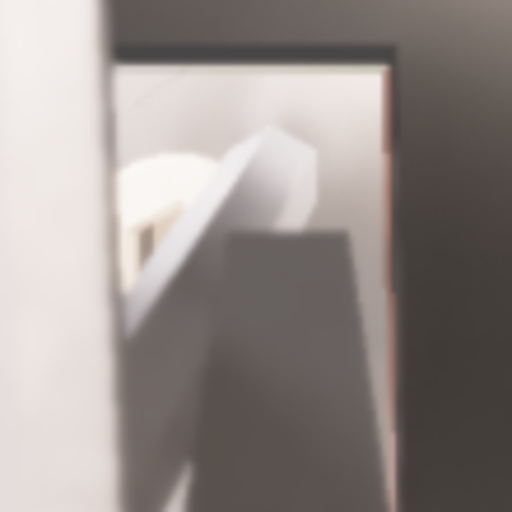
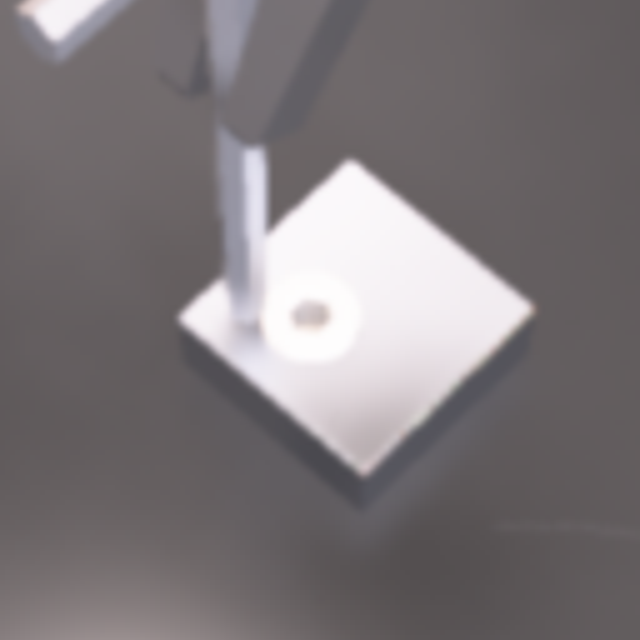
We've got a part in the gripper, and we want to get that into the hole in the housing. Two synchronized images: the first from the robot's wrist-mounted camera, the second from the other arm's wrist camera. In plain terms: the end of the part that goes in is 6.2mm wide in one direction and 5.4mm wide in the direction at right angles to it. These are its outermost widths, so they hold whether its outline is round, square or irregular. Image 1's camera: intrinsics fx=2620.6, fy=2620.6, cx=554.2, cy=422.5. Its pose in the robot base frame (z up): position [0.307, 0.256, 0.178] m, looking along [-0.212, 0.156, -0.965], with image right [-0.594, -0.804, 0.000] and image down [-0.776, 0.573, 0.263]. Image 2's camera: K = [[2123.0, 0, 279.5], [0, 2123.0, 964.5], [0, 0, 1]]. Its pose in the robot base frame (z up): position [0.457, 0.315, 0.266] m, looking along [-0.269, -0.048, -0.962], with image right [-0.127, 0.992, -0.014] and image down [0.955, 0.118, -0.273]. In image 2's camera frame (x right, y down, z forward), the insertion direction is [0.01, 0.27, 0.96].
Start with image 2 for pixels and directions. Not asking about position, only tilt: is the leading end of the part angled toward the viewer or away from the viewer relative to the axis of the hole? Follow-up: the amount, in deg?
0°
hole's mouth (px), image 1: [179, 259]
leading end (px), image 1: [274, 173]
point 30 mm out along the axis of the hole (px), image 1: [101, 374]
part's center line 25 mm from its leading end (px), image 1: [225, 253]
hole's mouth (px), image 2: [310, 312]
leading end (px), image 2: [246, 304]
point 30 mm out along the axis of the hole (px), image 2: [310, 173]
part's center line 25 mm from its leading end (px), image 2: [240, 189]
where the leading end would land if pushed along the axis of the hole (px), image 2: [246, 312]
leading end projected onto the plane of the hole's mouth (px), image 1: [276, 168]
